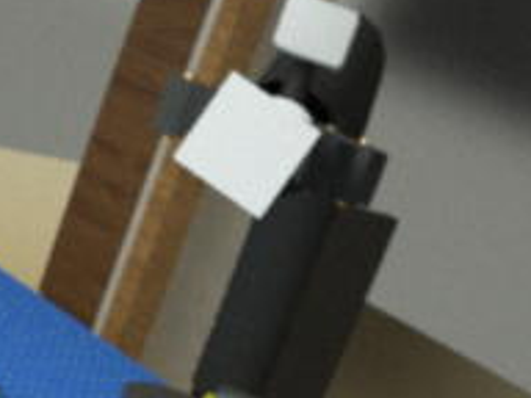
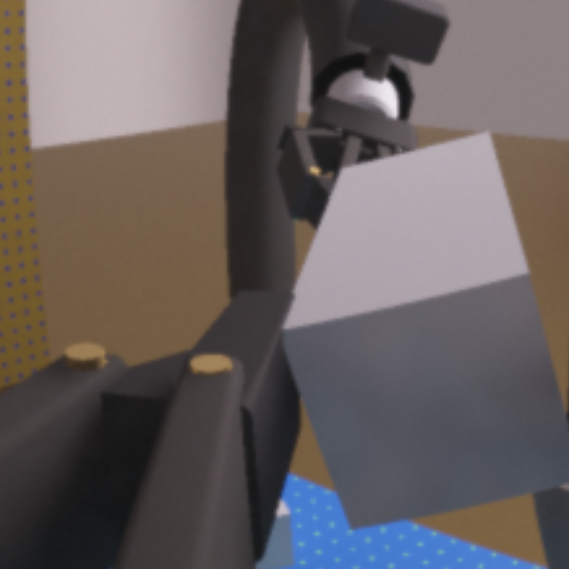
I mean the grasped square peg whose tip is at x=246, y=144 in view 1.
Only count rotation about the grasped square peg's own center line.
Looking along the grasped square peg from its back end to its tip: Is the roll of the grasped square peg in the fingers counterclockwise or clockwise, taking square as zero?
Counterclockwise
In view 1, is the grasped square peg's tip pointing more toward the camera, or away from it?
Toward
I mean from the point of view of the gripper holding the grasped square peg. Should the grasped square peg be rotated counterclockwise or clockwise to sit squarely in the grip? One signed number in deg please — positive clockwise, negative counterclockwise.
15
